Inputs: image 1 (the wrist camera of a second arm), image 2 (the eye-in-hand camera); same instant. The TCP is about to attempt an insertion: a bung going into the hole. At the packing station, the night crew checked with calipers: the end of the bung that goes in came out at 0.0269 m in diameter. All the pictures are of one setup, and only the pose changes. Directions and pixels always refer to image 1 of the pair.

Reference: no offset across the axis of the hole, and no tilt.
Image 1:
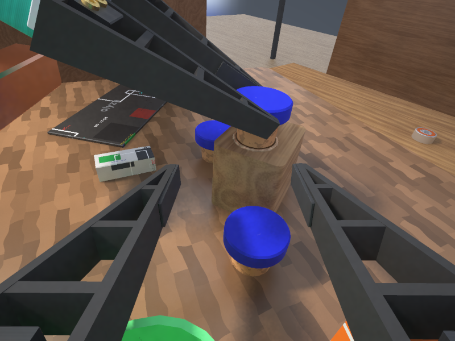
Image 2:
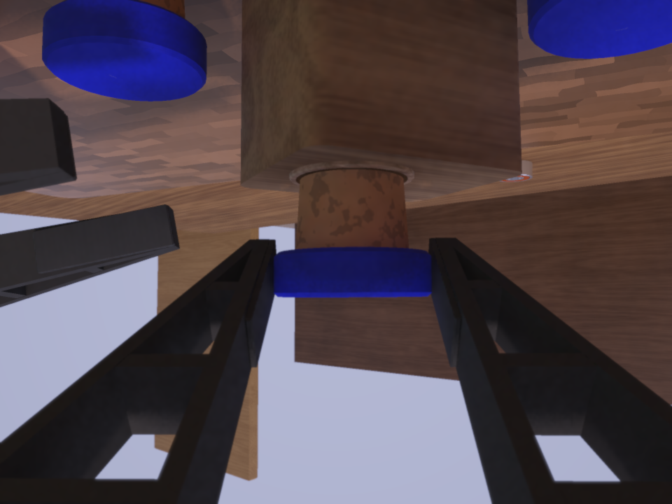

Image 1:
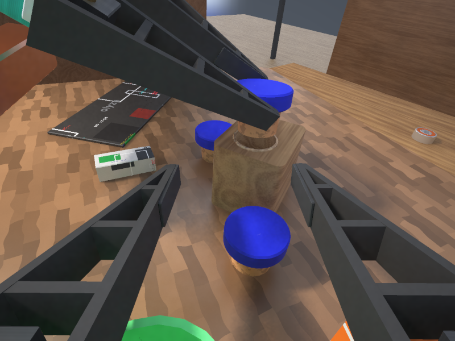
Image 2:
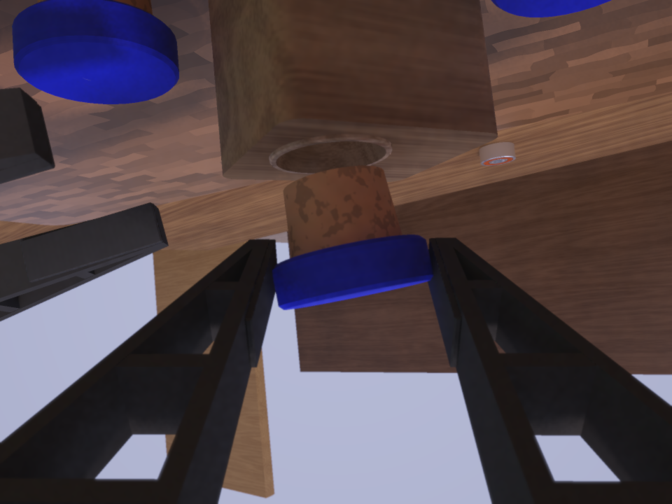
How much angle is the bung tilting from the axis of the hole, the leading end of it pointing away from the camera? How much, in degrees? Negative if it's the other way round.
-5.4

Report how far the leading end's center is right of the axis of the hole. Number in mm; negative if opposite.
0
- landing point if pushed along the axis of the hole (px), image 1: (255, 137)

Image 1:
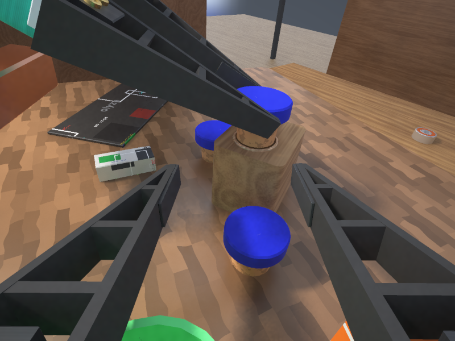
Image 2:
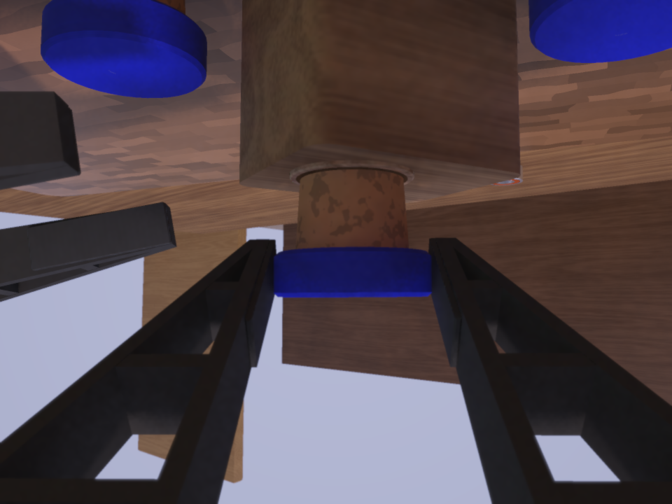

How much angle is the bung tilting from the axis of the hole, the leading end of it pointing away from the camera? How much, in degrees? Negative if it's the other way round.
-0.5

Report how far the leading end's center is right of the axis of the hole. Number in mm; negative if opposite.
0
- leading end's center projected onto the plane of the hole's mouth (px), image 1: (255, 137)

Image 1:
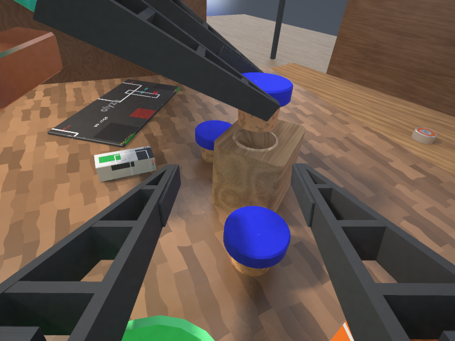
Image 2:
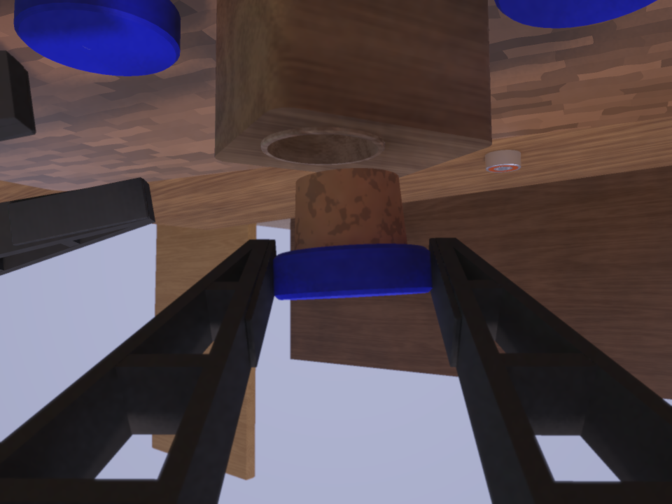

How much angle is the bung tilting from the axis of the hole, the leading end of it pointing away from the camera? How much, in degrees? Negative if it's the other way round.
-2.4

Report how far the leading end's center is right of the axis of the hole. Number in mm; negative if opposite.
-1
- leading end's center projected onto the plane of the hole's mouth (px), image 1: (255, 133)
